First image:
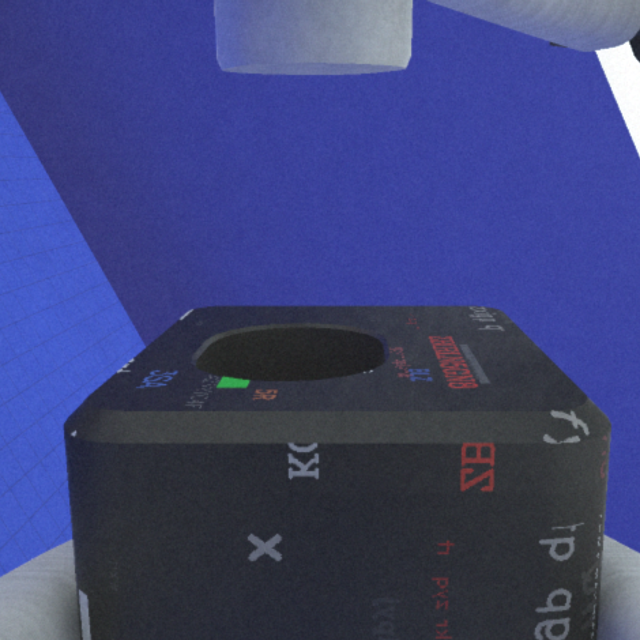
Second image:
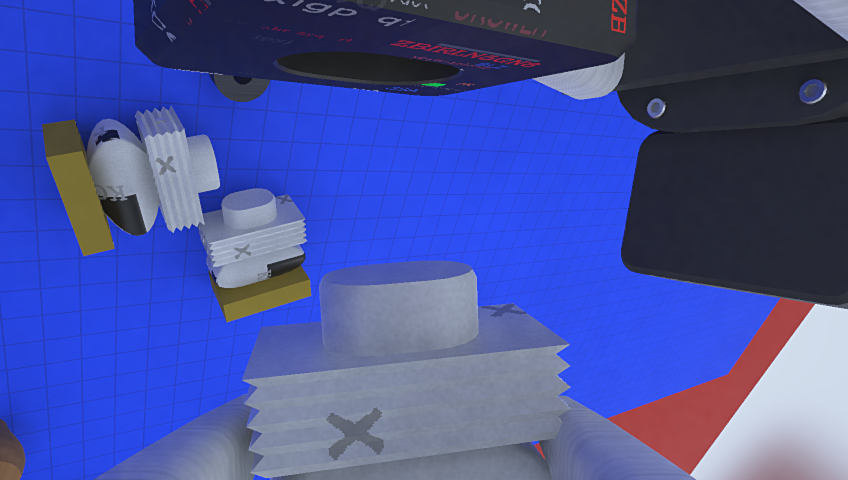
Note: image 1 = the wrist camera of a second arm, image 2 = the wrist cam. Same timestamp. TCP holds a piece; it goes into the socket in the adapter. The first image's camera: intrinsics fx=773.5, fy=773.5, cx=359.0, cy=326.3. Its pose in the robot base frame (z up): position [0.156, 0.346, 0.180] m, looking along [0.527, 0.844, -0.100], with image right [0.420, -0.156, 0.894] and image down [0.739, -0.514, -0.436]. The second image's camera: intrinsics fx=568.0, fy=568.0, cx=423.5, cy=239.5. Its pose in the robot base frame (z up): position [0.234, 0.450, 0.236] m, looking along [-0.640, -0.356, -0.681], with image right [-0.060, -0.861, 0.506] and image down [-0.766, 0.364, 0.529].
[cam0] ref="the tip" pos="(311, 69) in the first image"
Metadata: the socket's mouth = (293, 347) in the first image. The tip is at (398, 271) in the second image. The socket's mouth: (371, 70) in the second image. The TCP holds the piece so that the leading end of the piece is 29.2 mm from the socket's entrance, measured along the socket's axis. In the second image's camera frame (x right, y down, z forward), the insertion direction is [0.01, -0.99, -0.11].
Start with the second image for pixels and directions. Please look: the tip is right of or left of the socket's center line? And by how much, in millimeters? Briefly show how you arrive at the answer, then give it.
Tip at (398, 271), socket at (371, 70)
Gap along the axis ≈ 29.2 mm
Pushed straight in, it lands at (399, 70)
Its miss has a component of 27.9 px right
Scale that way ≈ 6.98 px/mm
Offset = 27.9 / 6.98 = 4.0 mm
Final answer: right, 4.0 mm

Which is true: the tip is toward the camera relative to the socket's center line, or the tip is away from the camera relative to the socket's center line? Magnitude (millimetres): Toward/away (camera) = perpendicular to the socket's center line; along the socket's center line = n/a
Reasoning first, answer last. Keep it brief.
The second image: tip at (398, 271), socket at (371, 70)
The first image: tip at (311, 69), socket at (293, 347)
Let g be the gap along the axis, d the offset away from the second image's camera, and s the offset to the right in the second image
s ≈ 4.0 mm
In the second image it looks 28.6 mm out along the axis: 0.98 g + 0.18 d = 28.6
In the first image it looks 2.2 mm across the axis (right is positive): -0.9 d + 0.43 s = 2.2
Solving: g = 29.3 mm, d = -0.5 mm
Final answer: toward, 0.5 mm

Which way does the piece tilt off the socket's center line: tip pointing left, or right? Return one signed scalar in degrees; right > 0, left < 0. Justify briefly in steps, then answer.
Tip at (398, 271)
30 mm back along its center line: (408, 459)
If it were straight, that would be at (397, 463)
The difference has a component of 11.6 px right
At about 6.43 px/mm, that's 11.6 / 6.43 = 1.8 mm
Its back end leans asin(1.8 / 30) = 3° that way, so its tip points left
Final answer: -3

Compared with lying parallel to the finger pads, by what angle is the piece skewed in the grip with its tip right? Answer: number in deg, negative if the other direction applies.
-3

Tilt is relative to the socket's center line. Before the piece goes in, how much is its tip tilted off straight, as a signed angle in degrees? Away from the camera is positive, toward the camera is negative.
-2°

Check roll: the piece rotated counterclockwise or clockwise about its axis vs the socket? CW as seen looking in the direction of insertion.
counterclockwise

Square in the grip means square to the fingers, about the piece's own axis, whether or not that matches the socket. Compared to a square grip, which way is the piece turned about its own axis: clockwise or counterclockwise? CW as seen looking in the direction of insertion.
clockwise
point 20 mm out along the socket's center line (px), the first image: (290, 164)
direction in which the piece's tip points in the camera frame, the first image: [-0.01, 0.96, 0.27]
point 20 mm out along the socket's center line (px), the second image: (371, 209)
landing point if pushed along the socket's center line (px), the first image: (314, 354)

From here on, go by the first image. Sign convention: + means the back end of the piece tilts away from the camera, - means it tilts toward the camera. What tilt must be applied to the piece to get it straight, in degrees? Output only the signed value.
+4

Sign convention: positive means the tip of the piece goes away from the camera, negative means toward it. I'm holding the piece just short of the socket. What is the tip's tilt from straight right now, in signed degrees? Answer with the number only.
4

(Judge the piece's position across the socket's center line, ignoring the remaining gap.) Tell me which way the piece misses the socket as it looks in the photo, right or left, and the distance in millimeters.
Right, 2.2 millimeters
